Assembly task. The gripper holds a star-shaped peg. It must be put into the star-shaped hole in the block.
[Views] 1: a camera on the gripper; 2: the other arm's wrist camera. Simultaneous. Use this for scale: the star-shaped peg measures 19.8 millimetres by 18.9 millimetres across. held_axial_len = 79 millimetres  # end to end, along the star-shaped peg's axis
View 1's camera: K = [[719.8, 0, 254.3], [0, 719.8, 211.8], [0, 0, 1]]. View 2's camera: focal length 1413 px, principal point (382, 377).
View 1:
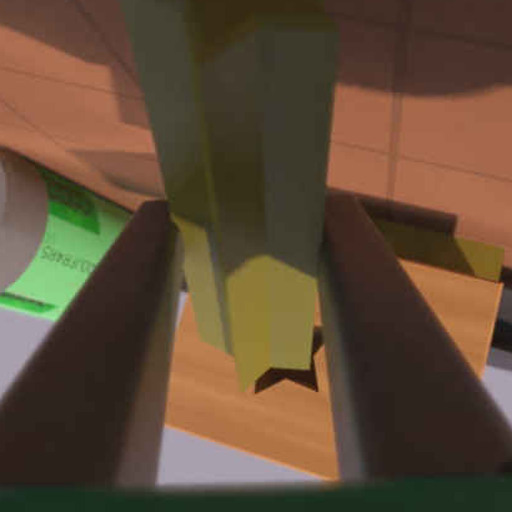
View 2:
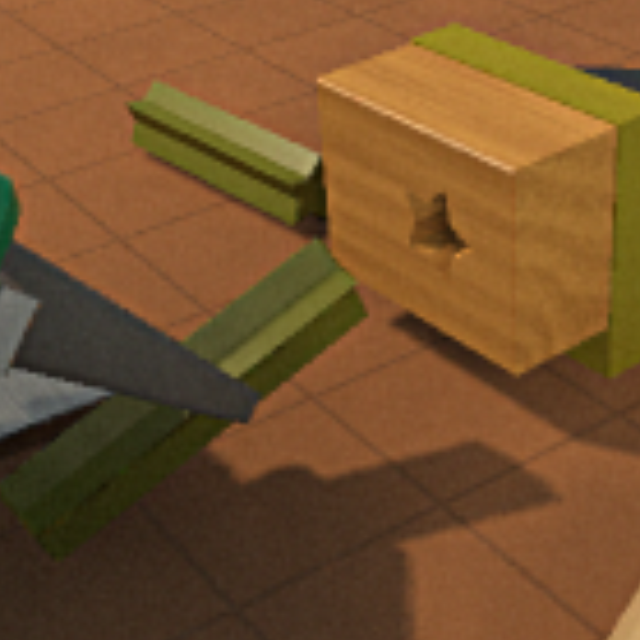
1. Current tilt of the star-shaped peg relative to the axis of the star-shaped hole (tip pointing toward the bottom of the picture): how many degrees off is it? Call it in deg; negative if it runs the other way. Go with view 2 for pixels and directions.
-14

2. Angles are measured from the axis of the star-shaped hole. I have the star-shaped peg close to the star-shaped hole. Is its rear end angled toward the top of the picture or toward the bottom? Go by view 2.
Bottom

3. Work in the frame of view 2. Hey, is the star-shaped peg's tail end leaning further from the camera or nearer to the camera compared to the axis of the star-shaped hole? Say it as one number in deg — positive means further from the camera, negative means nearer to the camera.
16

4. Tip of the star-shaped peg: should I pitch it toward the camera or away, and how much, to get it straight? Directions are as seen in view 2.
Away, 16°

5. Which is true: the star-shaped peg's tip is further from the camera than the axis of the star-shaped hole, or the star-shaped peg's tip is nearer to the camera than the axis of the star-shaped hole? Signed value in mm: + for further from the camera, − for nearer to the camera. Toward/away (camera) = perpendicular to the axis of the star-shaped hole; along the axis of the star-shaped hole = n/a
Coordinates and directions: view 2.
-0.2

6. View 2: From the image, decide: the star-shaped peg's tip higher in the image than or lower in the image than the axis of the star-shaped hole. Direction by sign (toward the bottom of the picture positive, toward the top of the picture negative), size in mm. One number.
-0.3

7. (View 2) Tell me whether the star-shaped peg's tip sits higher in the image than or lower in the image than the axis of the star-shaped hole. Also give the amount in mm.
0.3 mm higher

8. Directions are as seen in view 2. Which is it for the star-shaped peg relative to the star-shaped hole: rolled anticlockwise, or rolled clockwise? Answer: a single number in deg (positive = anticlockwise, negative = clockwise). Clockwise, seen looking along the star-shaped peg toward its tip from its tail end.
20
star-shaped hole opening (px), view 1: (284, 347)
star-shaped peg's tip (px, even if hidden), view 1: (259, 339)
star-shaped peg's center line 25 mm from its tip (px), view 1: (255, 272)
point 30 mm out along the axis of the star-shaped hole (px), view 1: (254, 335)
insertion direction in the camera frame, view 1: [0.21, 0.25, 0.94]
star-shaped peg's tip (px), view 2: (339, 272)
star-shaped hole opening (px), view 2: (434, 232)
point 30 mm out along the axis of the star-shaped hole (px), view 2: (320, 283)
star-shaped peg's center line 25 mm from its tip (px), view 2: (242, 349)
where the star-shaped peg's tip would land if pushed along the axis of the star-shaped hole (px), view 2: (434, 230)
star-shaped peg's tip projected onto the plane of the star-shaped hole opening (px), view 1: (284, 349)
